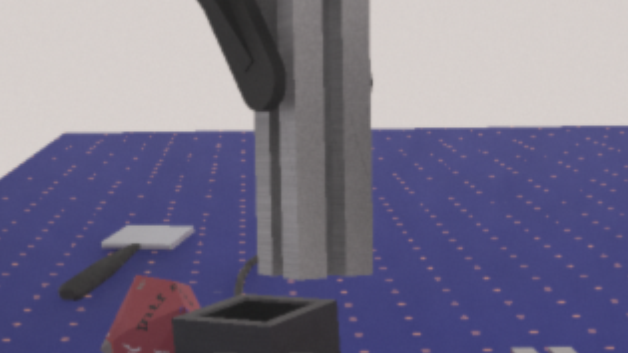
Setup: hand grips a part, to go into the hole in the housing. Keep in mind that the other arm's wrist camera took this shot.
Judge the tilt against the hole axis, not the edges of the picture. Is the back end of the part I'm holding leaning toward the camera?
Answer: No.
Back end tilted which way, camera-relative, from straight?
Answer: Away from the camera.
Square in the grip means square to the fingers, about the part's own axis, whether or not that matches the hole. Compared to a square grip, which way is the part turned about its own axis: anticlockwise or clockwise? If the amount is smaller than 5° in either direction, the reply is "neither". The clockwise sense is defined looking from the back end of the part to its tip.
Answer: clockwise
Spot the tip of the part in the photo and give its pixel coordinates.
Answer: [314, 274]
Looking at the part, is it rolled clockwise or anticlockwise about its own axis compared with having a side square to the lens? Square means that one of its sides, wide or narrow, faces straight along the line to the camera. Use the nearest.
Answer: anticlockwise
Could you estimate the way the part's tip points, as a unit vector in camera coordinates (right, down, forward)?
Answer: [0.02, 0.99, 0.11]
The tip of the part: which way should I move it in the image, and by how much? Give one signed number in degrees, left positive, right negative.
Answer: -3°
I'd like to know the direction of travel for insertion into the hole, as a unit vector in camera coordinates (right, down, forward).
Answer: [0.08, 0.98, 0.19]
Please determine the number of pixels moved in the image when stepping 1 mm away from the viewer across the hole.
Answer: 1.1
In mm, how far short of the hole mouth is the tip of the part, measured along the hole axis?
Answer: 6.7 mm
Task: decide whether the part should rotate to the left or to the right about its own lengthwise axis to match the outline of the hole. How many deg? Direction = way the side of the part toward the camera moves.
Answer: right, 27°
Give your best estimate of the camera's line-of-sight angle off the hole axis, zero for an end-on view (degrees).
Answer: 78°
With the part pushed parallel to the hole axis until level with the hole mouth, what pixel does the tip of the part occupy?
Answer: [317, 311]
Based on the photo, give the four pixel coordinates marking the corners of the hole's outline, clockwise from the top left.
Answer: [196, 315], [246, 298], [312, 302], [265, 321]
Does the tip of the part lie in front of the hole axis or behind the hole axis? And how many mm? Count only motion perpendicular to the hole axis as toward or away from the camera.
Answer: in front, 5.7 mm
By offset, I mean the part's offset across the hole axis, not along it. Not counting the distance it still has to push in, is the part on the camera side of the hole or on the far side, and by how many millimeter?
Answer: On the camera side, 5.7 mm.
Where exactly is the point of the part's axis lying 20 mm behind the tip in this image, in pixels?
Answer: [312, 161]
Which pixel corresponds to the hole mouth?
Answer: [255, 309]
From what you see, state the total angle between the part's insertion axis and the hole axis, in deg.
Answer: 6°
